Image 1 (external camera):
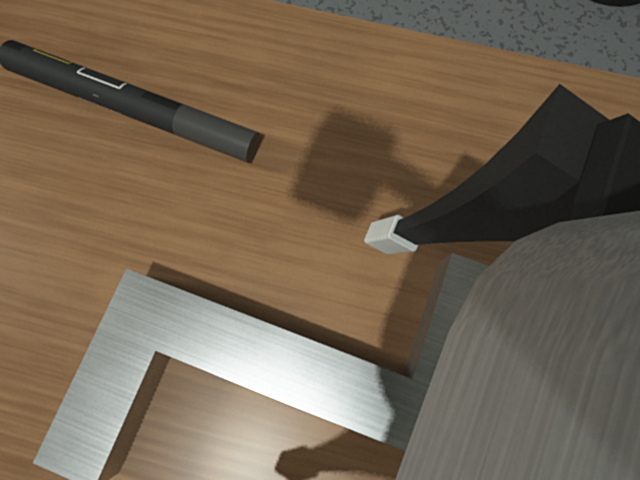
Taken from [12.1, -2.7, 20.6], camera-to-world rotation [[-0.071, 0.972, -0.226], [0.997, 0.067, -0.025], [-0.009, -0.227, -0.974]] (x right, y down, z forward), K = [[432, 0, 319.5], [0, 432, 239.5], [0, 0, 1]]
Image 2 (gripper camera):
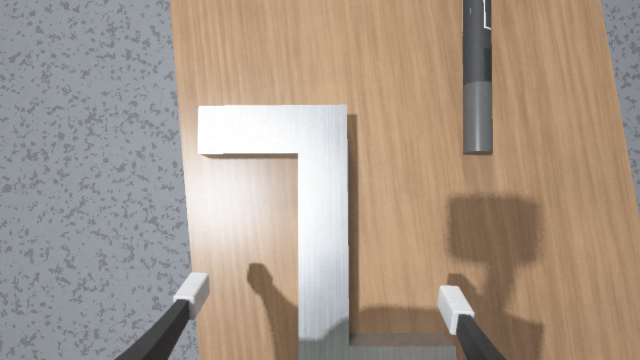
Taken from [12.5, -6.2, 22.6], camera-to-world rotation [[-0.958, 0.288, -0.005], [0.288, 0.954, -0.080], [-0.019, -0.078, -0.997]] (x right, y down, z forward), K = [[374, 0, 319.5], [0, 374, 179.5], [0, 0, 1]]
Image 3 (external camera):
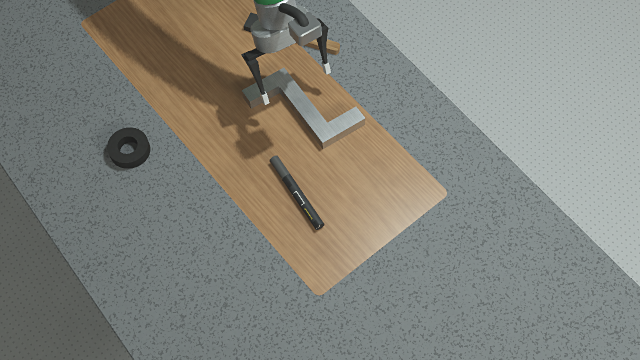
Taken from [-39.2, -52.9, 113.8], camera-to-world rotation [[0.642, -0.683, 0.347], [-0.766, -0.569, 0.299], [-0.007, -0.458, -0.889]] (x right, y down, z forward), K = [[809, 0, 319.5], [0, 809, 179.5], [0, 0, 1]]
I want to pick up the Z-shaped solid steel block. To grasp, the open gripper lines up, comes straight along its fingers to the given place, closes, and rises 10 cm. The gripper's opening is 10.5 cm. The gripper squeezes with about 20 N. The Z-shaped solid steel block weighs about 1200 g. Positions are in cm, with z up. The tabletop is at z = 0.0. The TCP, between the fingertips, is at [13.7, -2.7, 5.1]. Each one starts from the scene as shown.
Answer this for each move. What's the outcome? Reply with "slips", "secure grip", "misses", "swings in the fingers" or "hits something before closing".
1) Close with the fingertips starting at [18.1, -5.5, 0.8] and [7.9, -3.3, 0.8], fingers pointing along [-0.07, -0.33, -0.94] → secure grip
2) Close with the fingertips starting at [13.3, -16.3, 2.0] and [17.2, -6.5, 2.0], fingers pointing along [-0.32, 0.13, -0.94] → slips
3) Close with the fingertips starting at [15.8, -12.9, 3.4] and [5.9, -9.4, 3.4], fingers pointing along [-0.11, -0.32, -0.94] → misses
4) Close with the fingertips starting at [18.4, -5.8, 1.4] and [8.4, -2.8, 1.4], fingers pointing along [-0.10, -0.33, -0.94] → secure grip
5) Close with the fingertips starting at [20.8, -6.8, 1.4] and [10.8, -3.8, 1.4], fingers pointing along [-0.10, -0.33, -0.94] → secure grip
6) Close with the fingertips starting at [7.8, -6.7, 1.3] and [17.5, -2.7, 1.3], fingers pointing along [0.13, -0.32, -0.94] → slips
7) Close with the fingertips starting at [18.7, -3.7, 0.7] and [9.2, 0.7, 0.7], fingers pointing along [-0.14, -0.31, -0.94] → swings in the fingers
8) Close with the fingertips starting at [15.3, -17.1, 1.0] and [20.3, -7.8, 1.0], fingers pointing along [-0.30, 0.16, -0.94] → swings in the fingers
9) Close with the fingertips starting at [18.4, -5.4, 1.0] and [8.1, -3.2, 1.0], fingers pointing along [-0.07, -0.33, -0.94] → secure grip
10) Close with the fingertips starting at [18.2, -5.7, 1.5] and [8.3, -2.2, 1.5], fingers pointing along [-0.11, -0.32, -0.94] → secure grip
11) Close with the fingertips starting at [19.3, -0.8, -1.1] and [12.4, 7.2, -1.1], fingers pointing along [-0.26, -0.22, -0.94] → hits something before closing
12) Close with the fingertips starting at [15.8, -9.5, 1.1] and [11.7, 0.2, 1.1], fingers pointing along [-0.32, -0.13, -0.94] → hits something before closing
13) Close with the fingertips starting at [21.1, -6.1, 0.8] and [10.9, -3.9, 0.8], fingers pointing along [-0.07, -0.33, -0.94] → secure grip
